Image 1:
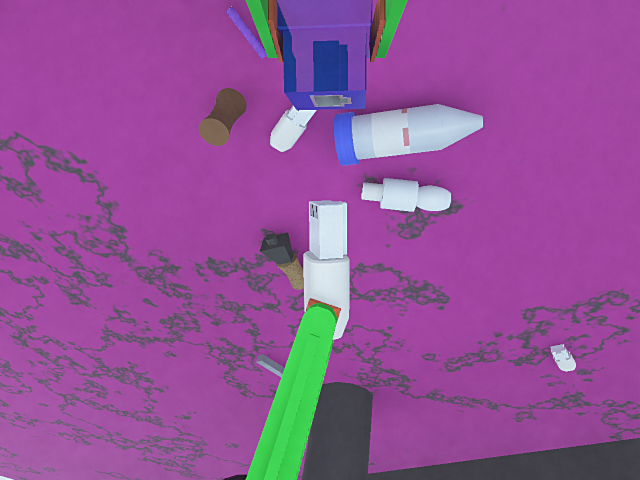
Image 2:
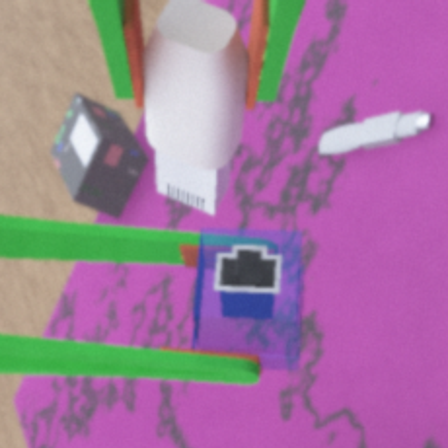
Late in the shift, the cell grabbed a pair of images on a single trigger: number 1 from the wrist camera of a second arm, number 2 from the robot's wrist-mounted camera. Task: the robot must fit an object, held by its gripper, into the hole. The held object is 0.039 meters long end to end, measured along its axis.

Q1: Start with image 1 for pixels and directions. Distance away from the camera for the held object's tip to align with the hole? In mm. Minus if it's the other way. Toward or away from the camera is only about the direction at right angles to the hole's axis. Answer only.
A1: 9.9

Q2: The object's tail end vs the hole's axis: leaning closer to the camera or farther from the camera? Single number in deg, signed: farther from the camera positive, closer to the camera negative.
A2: 5

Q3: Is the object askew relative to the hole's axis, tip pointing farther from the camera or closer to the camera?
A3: closer

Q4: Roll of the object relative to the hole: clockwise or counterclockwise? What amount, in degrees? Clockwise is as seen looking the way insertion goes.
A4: clockwise, 21°
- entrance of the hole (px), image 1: [328, 101]
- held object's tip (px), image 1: [325, 202]
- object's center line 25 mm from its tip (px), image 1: [326, 288]
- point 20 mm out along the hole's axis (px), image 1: [328, 169]
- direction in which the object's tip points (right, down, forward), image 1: [-0.01, -0.98, -0.18]
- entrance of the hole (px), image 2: [247, 272]
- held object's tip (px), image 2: [193, 190]
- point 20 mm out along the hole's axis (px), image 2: [246, 221]
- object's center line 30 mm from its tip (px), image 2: [195, 70]
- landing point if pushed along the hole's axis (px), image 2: [203, 272]
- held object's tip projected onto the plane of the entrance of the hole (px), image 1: [324, 92]
